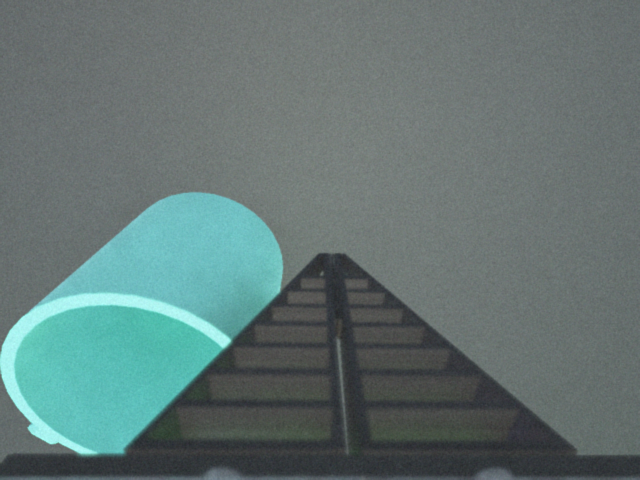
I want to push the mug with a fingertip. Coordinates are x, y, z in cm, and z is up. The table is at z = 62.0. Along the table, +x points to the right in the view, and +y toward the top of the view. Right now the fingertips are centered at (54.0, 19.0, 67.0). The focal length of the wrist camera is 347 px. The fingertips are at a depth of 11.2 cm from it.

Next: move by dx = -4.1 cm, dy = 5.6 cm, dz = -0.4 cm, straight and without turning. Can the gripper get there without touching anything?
Yes

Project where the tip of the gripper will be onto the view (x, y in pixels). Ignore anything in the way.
(174, 67)

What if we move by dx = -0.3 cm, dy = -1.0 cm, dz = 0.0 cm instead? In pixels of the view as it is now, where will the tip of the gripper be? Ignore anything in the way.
(320, 288)

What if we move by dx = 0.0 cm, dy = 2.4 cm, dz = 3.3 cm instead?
(340, 241)

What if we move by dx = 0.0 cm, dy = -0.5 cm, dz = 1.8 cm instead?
(333, 310)
